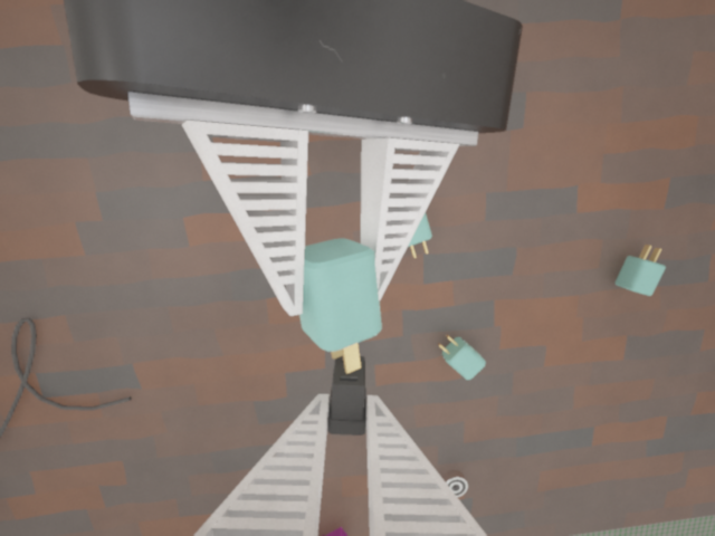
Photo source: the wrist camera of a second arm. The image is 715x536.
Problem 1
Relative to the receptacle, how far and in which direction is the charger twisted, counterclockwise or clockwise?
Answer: It's twisted 30° counterclockwise.
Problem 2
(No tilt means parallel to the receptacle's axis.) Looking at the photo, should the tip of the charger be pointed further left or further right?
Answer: It should be pointed further left.
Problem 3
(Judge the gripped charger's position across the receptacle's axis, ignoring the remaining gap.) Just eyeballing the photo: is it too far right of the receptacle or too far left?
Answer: It's too far left.
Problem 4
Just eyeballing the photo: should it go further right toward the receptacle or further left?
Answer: It should go further right.
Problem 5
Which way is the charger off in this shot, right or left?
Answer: It's off to the left.
